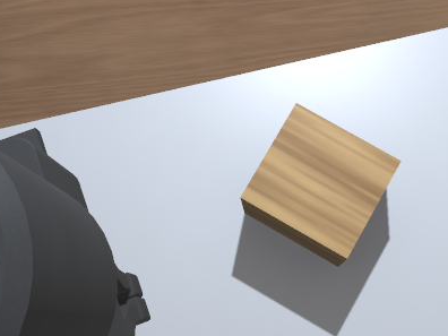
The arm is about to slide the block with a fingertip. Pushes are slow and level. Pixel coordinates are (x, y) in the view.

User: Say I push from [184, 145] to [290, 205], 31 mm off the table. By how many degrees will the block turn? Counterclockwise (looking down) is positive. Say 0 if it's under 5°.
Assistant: 32
